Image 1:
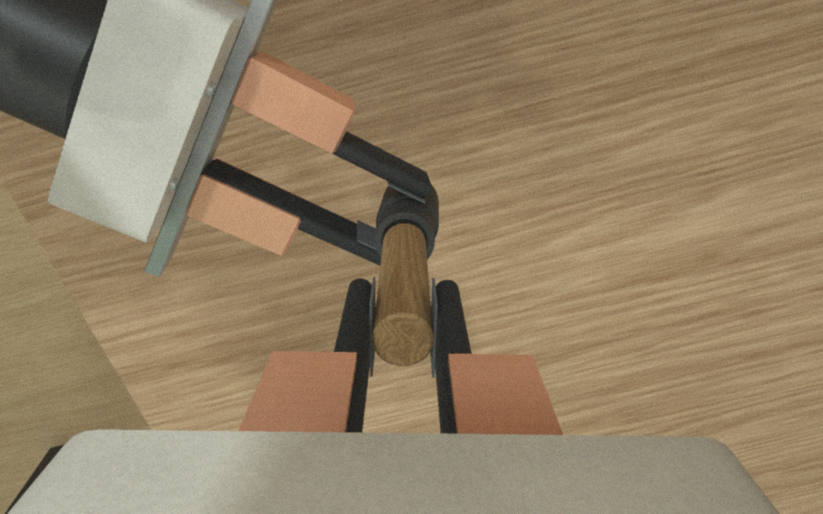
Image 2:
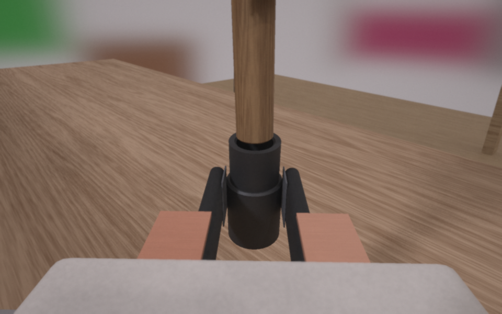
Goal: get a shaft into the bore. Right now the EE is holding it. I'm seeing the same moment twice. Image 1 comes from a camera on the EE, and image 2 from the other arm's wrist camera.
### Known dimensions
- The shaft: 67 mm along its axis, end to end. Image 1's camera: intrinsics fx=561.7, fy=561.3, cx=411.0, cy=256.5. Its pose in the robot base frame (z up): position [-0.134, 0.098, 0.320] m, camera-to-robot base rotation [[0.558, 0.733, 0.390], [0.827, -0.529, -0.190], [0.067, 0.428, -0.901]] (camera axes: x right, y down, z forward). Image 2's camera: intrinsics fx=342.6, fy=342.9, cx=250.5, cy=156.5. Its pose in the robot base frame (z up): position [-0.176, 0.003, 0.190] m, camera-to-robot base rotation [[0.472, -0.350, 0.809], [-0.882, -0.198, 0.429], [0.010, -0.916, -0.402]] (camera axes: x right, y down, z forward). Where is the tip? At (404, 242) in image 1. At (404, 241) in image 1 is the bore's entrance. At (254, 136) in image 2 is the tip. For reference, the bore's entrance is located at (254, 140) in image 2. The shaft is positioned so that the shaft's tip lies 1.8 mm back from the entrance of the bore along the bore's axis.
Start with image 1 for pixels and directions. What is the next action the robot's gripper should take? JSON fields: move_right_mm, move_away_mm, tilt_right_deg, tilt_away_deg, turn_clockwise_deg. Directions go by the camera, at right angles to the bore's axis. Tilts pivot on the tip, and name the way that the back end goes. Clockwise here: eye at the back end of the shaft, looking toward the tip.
{"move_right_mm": 0.0, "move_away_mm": 0.1, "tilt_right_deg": -3, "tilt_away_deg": 0, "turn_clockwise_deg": 0}
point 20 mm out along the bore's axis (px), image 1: (401, 263)
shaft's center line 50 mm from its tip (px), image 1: (403, 309)
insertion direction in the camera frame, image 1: [0.04, -0.37, 0.93]
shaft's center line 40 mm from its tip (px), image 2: (253, 29)
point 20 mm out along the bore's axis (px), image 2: (255, 92)
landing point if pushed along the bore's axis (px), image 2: (254, 140)
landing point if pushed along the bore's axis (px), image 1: (404, 241)
